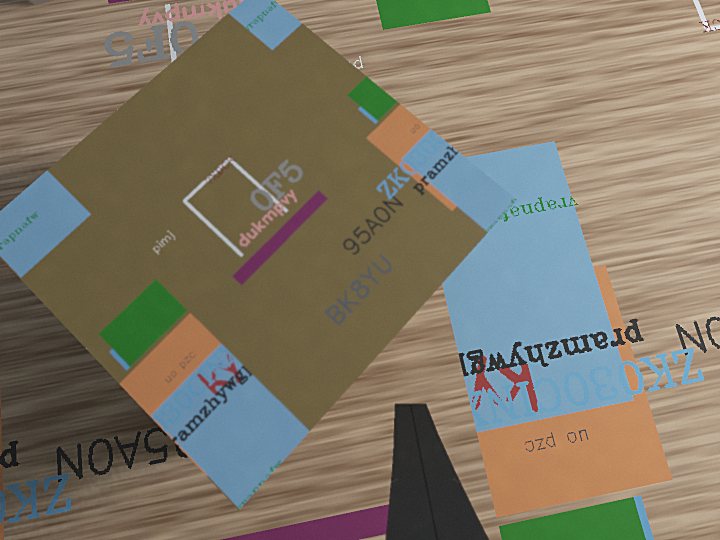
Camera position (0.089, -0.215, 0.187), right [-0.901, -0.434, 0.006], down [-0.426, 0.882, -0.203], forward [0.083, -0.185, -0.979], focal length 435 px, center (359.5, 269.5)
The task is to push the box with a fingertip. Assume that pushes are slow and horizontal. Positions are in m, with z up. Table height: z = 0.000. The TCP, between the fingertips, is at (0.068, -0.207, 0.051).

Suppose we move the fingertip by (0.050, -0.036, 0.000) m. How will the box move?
It slides, and turns counterclockwise by about 15° (seen from above).
